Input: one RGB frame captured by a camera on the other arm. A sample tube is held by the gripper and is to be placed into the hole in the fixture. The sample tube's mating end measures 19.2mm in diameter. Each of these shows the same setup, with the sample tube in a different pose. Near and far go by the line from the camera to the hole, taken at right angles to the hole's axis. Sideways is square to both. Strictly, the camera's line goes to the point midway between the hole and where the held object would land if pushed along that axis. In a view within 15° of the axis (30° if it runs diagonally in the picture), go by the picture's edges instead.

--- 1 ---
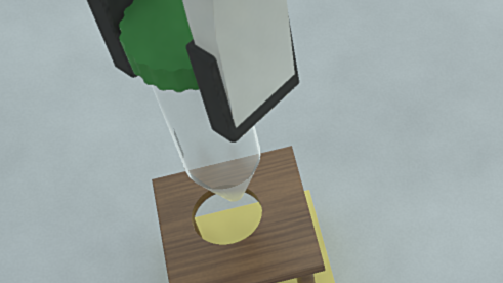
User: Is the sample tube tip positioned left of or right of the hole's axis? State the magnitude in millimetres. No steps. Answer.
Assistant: right, 3.6 mm

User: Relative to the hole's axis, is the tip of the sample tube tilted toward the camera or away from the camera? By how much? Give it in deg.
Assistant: away, 2°
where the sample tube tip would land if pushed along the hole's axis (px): (241, 215)

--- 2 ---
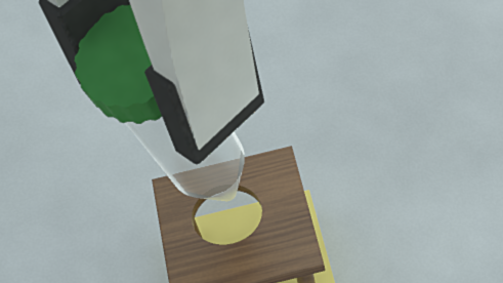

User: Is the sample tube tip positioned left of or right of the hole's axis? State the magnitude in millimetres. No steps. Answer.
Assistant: right, 2.1 mm

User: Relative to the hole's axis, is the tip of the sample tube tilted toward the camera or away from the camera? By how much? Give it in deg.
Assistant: away, 6°
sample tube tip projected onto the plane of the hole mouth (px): (235, 215)

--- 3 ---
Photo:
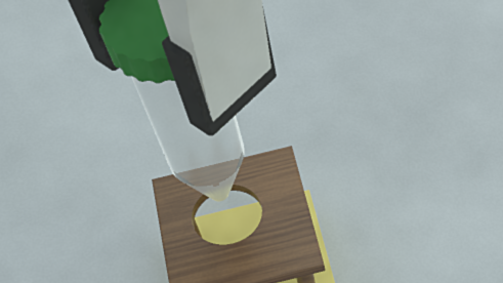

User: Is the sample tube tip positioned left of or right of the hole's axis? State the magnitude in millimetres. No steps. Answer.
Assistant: 0.0 mm

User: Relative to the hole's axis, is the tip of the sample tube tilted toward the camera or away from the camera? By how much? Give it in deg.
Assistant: 0°
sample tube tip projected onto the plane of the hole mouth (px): (226, 213)

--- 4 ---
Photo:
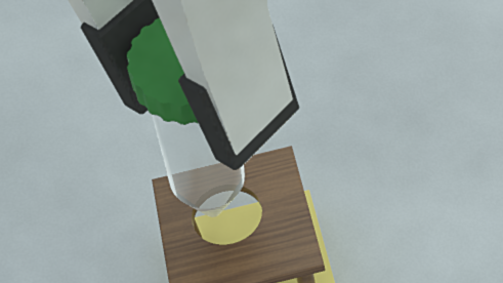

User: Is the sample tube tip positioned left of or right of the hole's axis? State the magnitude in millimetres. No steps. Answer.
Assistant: left, 3.1 mm

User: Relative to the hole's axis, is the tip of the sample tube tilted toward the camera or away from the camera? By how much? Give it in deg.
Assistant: away, 6°
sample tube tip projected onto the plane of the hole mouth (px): (215, 215)

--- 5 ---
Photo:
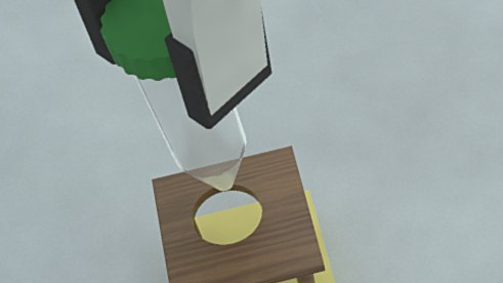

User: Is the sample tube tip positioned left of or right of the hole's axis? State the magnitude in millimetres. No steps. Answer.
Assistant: right, 2.1 mm

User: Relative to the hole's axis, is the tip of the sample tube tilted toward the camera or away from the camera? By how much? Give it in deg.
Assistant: away, 1°
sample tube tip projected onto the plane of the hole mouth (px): (228, 193)

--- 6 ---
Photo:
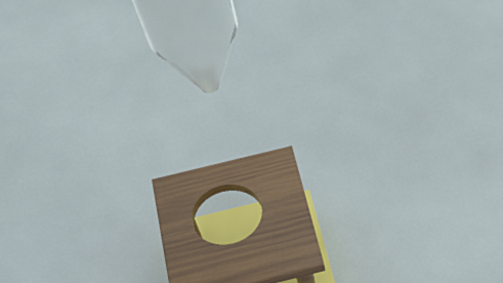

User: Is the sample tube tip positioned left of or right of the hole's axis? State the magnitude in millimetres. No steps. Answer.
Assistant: right, 5.9 mm

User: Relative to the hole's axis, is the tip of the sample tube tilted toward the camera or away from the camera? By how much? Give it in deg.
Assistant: 0°
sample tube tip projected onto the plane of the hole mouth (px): (245, 201)

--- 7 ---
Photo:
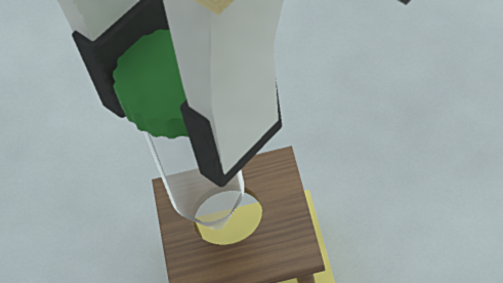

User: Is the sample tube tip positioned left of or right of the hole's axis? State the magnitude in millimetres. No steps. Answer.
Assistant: left, 3.2 mm

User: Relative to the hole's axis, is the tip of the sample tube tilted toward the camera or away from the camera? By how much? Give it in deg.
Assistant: away, 4°
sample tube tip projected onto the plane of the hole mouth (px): (217, 223)

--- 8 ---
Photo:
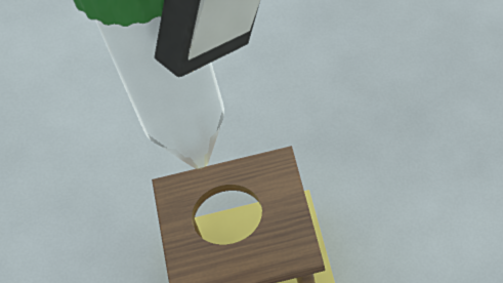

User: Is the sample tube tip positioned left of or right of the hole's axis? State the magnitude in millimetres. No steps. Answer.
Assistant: left, 2.1 mm

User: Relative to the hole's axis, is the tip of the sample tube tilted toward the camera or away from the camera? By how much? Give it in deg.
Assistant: 0°
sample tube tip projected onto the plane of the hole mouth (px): (220, 220)
